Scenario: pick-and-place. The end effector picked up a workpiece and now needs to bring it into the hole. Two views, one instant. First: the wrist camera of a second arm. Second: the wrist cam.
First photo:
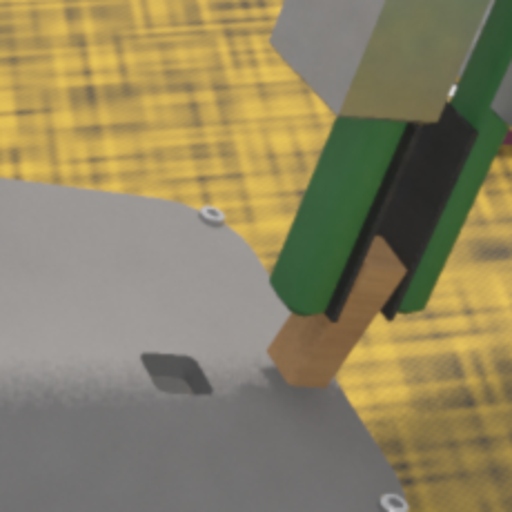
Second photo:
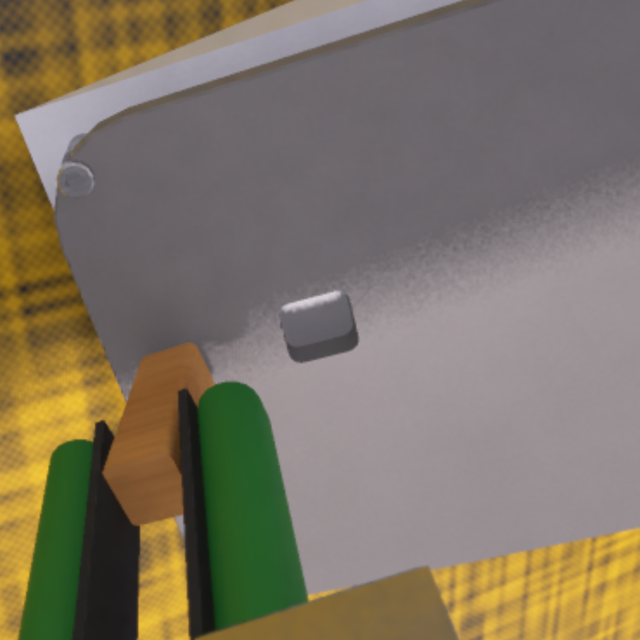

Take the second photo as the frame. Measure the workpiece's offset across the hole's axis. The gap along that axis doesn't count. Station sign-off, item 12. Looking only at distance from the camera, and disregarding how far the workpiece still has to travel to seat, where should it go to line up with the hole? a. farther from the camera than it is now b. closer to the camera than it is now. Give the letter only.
b
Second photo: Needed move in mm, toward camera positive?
2.8 mm
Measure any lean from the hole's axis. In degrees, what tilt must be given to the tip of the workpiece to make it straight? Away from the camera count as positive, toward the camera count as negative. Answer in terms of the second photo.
-3°
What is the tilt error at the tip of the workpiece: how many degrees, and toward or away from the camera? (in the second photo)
3° away from the camera
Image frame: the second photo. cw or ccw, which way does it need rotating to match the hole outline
cw
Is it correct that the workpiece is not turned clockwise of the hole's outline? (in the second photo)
Yes
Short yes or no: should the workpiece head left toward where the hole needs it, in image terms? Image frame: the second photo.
No
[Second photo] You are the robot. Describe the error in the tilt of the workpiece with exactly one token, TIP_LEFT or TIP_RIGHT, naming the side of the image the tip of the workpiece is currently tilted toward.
TIP_RIGHT
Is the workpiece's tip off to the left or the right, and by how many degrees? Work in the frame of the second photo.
The right, 7°
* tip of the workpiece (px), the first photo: [296, 368]
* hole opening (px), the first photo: [176, 373]
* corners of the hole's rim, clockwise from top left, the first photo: [136, 351], [194, 355], [216, 396], [158, 392]
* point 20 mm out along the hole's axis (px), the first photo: [223, 268]
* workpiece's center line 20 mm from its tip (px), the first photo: [360, 273]
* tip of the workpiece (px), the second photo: [178, 375]
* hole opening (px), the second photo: [318, 328]
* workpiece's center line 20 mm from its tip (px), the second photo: [155, 465]
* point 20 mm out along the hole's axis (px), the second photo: [346, 414]
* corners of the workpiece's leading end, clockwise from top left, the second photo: [137, 358], [194, 340], [218, 391], [163, 408]
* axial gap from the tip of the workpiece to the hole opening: 2.6 mm
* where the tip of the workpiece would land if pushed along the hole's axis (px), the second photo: [178, 364]
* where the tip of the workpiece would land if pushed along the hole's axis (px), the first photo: [290, 380]
